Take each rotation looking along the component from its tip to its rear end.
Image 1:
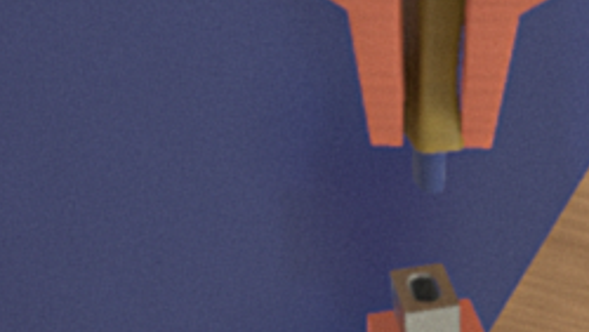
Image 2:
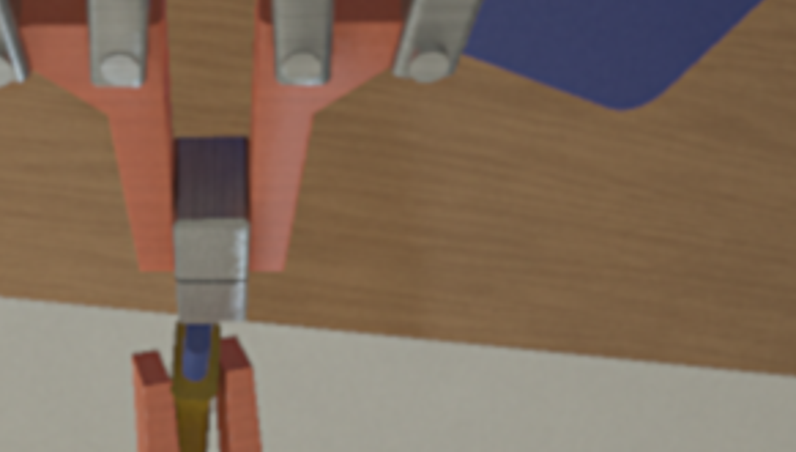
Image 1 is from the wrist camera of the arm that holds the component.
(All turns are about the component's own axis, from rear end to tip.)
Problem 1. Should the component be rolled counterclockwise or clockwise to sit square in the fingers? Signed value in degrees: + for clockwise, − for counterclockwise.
-17.1
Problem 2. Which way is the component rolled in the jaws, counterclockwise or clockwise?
Clockwise
